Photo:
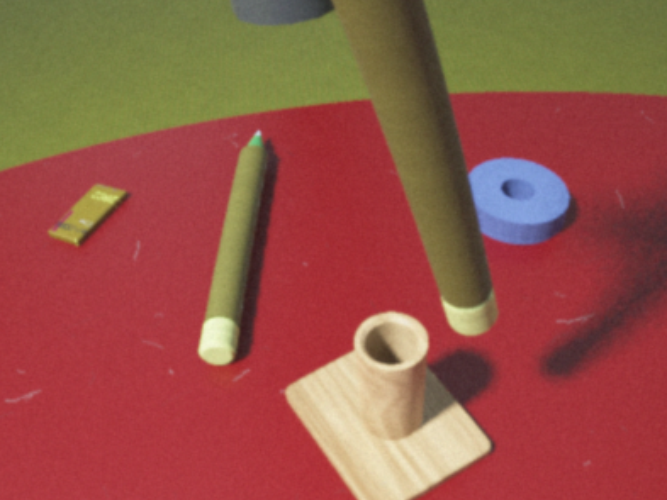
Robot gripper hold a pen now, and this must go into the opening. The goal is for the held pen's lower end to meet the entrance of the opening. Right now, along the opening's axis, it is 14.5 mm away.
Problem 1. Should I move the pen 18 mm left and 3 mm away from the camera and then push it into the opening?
Not yet. Tilt the pen's upper end 13° right and 9° away from the camera, pivoting on its leading end. Then make that move, and push it straight in.

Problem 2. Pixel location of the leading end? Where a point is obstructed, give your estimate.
(473, 315)

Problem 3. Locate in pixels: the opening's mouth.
(391, 340)

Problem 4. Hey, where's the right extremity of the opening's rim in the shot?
(418, 342)

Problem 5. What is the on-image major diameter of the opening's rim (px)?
55 px

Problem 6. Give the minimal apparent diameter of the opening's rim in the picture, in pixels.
43 px

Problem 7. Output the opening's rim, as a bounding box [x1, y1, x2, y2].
[364, 319, 418, 362]

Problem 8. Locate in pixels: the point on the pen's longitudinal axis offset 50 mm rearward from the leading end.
(427, 152)

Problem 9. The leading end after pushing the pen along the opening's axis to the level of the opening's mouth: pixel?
(467, 355)
